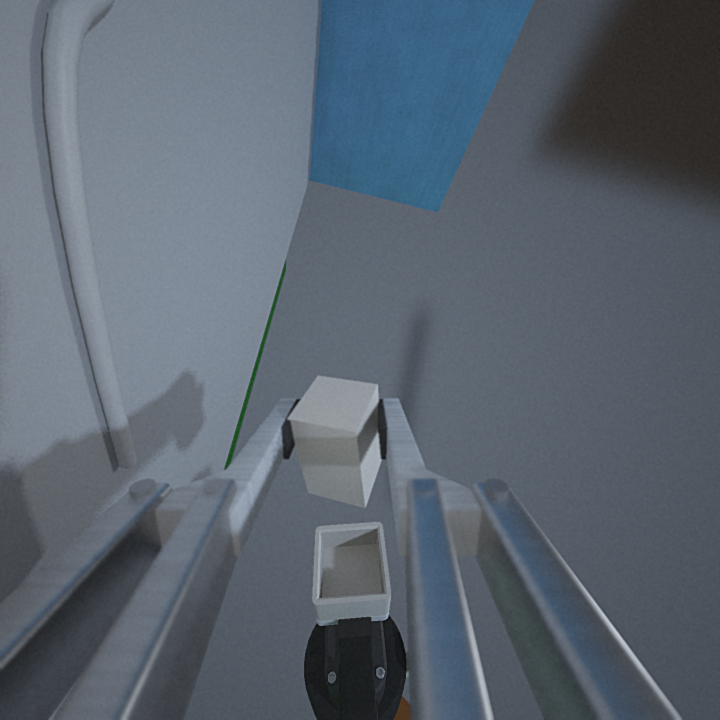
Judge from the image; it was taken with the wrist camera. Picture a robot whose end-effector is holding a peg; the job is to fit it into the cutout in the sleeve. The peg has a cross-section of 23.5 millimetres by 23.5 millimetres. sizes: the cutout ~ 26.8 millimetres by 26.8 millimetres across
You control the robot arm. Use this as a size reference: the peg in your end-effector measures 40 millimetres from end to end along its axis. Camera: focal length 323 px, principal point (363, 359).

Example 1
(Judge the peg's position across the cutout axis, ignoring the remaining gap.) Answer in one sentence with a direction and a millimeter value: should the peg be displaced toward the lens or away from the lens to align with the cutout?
It should be displaced 13.9 mm toward the lens.
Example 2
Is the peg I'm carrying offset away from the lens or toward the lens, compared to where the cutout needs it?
It's offset away from the lens.
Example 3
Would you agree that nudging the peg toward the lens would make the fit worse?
No
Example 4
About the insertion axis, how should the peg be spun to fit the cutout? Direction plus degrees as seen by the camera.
CCW 22°
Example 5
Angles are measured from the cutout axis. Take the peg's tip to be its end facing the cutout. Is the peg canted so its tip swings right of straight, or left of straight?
Right
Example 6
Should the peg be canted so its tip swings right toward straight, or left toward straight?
Left
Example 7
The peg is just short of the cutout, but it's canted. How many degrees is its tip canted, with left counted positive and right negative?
-4°
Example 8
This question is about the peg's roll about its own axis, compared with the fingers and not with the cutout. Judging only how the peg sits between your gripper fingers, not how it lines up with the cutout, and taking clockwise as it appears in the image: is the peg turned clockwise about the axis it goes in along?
Yes
